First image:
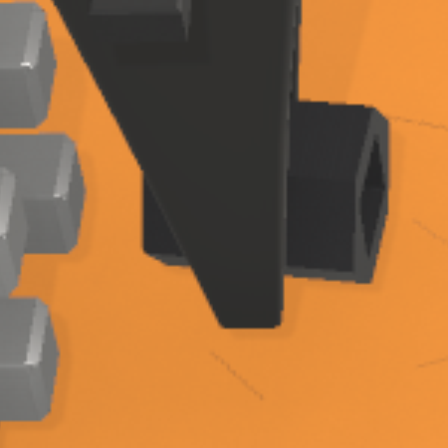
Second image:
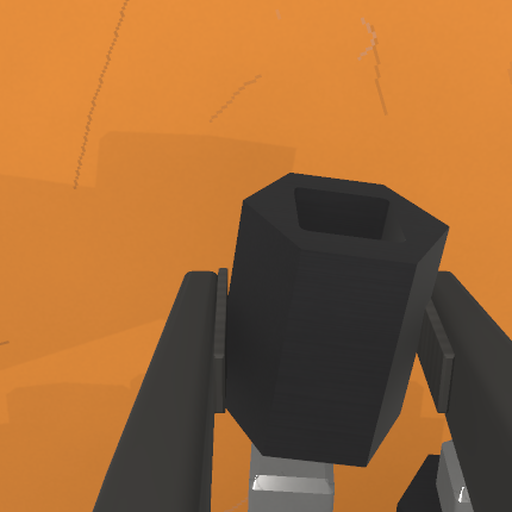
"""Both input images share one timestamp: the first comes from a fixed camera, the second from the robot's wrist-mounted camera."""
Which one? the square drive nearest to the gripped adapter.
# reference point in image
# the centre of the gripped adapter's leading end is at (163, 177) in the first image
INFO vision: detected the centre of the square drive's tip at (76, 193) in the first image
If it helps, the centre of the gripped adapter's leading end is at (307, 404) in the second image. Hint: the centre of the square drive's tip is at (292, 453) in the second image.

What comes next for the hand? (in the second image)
Swing the gripped adapter's back end 7° to the left, pivoting on its leading end. Turn it 3° clockwise, as seen from its back end. Shift the gripped adapter 1.8 mm to the left and 4.9 mm away from the viewer. Then guide it straight on.
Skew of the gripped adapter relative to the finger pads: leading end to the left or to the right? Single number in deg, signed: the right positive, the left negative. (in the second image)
-8
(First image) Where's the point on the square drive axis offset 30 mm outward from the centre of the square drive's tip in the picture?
(285, 191)
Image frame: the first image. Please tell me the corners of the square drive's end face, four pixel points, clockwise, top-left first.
(75, 141), (86, 190), (77, 246), (66, 196)
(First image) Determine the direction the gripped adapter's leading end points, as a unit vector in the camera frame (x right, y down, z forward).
[-0.98, -0.09, 0.19]
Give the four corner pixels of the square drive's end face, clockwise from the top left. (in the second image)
(259, 428), (325, 431), (328, 480), (256, 476)
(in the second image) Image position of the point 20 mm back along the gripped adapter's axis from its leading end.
(332, 281)
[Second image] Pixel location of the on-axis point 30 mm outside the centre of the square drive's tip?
(301, 282)
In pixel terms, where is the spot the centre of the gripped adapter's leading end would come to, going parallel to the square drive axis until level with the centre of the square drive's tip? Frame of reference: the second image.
(302, 478)
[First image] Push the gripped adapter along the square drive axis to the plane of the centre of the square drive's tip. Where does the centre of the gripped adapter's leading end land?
(69, 178)
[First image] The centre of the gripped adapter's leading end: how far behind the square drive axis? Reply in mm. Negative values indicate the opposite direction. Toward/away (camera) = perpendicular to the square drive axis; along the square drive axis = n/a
-4.8
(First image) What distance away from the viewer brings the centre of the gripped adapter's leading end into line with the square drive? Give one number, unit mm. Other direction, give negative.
+4.8
